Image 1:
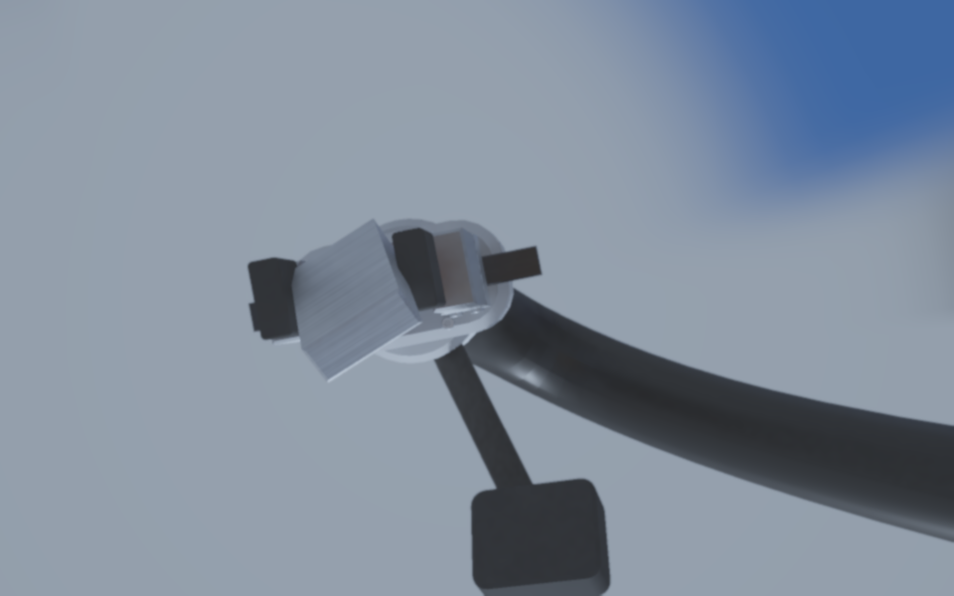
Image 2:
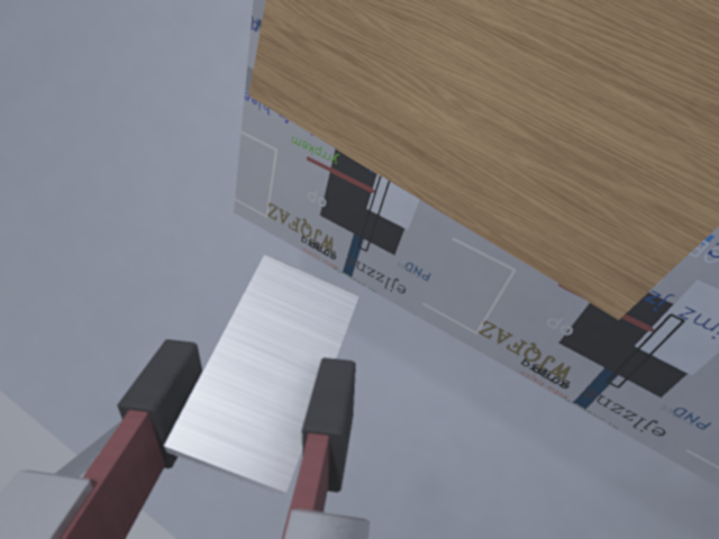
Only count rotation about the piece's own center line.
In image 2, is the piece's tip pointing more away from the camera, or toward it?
Away

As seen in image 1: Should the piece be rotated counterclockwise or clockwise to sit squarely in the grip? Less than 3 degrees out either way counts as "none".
Clockwise

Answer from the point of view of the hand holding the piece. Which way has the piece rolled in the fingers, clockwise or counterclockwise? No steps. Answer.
Clockwise

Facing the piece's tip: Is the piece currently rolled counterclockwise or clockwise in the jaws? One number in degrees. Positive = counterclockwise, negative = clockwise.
18
